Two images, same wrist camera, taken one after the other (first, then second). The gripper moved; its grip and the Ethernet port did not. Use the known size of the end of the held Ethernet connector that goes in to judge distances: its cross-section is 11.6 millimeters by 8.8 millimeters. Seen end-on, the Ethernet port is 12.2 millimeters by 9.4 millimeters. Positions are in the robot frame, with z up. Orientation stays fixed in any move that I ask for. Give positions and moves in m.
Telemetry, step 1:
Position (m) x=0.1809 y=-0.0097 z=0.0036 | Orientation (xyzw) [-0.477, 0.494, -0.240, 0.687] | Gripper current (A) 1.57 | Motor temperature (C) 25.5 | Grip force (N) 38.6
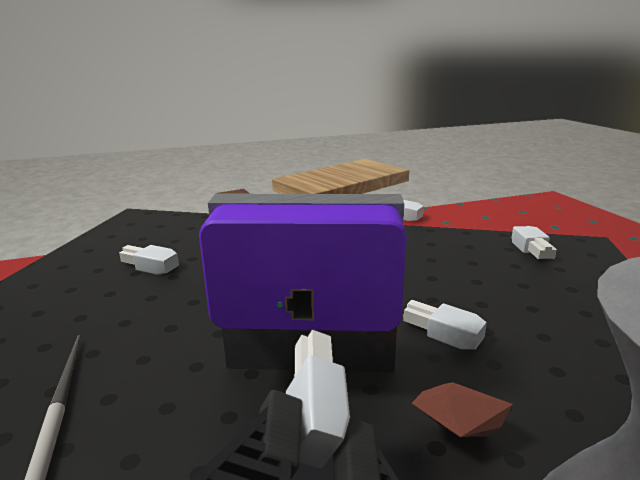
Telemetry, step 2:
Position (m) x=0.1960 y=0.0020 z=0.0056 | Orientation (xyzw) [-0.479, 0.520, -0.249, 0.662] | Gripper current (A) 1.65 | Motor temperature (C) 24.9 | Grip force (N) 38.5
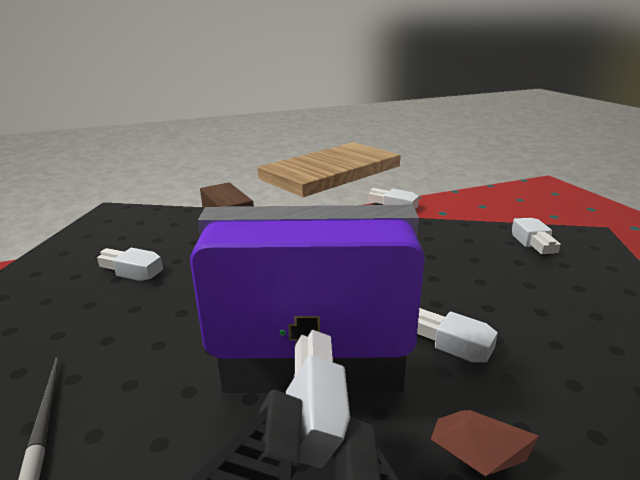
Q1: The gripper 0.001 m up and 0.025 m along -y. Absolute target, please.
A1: x=0.1960 y=-0.0230 z=0.0066
